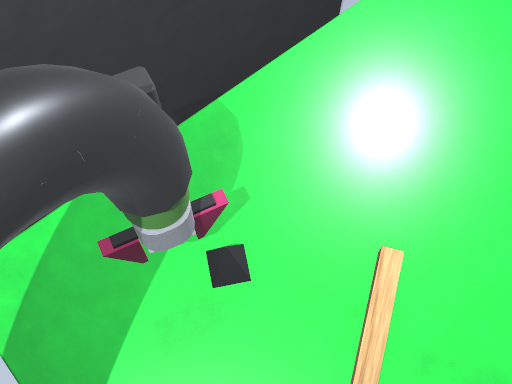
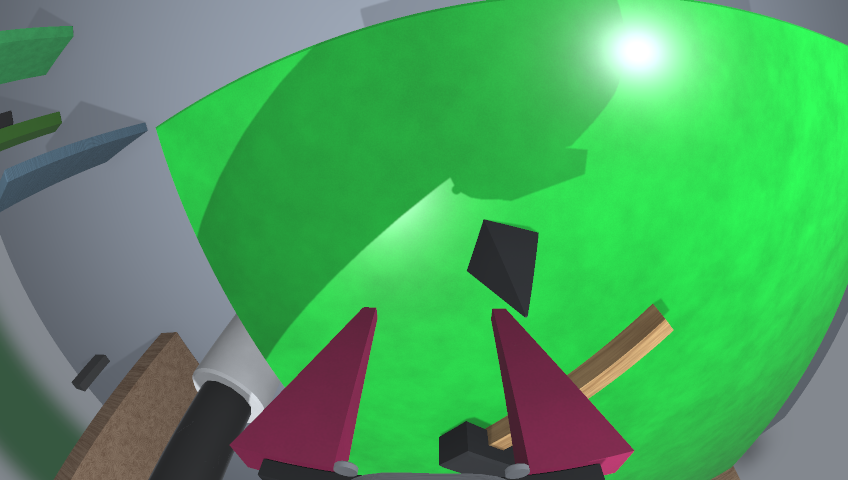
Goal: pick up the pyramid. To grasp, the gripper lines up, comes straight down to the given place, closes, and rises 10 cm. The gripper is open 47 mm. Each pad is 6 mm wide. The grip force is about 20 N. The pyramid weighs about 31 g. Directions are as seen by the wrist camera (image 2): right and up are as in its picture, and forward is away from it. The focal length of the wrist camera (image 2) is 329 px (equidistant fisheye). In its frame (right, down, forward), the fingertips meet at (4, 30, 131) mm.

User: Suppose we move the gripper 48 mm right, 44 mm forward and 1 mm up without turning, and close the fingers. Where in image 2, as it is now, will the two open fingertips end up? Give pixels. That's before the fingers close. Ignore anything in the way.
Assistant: (477, 292) and (558, 291)

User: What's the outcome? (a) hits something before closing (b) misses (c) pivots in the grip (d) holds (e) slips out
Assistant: d
